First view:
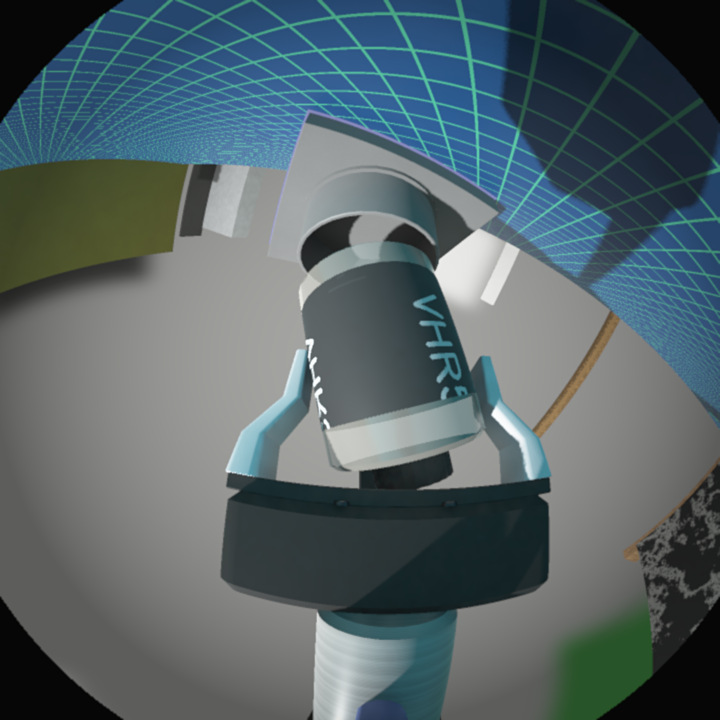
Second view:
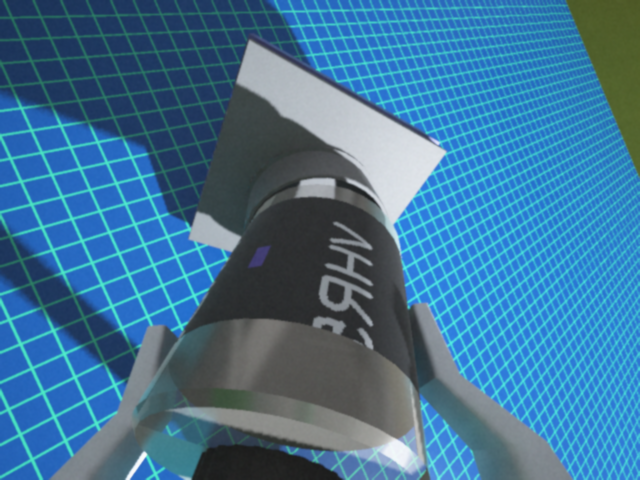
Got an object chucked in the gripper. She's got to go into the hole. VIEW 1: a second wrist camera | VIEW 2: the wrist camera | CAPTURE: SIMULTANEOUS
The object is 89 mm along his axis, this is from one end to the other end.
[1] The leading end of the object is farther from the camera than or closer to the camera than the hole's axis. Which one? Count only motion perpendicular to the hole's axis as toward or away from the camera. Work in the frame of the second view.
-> closer
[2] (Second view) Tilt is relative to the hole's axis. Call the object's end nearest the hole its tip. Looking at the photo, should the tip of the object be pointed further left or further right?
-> It should be pointed further left.
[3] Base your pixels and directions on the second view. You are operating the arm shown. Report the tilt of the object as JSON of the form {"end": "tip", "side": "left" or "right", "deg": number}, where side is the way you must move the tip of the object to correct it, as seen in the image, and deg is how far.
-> {"end": "tip", "side": "left", "deg": 15}
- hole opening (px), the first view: x=368, y=263
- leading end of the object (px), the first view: x=366, y=283
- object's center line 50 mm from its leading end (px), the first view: x=392, y=386
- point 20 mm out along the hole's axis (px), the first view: x=366, y=299
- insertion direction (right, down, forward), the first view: [0.04, -0.96, 0.26]
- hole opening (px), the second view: x=318, y=243
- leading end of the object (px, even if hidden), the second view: x=322, y=250
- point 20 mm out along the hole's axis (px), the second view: x=324, y=273
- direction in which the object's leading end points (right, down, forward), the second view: [0.14, -0.58, 0.80]
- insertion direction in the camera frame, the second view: [-0.12, -0.58, 0.80]
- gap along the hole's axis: 10 mm
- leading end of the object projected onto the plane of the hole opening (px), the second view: x=320, y=237
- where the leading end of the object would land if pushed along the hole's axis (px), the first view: x=366, y=267
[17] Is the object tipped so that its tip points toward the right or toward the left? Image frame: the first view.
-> Its tip points toward the left.
